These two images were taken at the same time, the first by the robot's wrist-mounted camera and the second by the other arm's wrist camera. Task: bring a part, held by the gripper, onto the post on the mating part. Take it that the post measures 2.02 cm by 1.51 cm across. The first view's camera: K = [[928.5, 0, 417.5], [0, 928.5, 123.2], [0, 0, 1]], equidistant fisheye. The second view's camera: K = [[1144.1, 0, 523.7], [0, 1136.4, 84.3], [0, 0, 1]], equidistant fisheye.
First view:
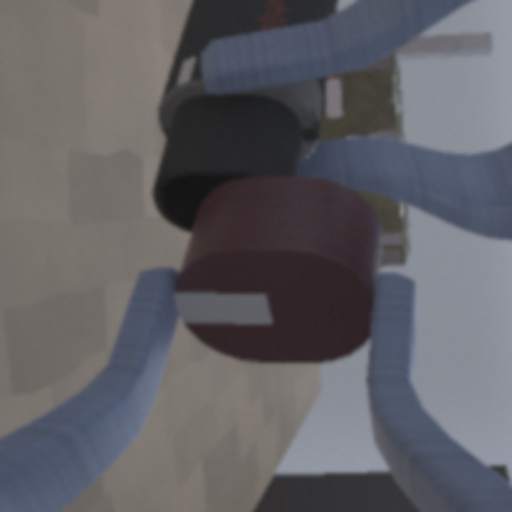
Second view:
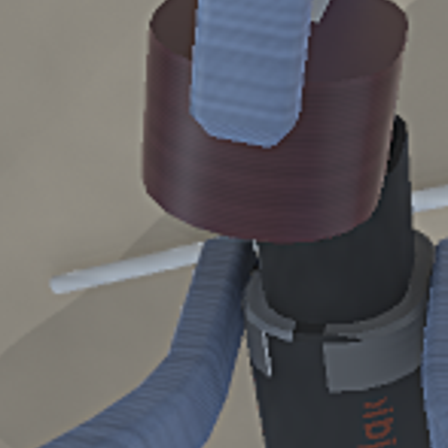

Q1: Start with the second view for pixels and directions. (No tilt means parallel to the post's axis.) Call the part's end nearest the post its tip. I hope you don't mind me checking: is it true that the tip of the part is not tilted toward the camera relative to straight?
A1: Yes
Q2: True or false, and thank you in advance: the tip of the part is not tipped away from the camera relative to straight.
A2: False
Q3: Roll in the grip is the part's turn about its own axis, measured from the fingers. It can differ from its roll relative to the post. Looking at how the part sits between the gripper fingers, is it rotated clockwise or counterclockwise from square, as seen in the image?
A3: Counterclockwise
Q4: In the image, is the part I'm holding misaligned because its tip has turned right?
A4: No
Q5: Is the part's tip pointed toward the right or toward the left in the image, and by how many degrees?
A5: Toward the left, 11°
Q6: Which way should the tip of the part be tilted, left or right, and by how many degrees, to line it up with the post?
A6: Right, 11 degrees
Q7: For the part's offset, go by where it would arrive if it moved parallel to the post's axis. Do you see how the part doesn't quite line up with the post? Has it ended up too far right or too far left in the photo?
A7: It's ended up too far left.
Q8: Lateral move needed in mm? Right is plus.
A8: 6.1 mm
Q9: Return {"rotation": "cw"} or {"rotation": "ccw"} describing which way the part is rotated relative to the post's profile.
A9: {"rotation": "ccw"}
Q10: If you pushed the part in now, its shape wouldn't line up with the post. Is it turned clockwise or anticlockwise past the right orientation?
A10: It's turned anticlockwise past it.
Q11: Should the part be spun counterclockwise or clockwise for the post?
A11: Clockwise
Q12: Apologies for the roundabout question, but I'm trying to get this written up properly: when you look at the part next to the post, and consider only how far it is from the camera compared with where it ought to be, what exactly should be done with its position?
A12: Move it farther from the camera
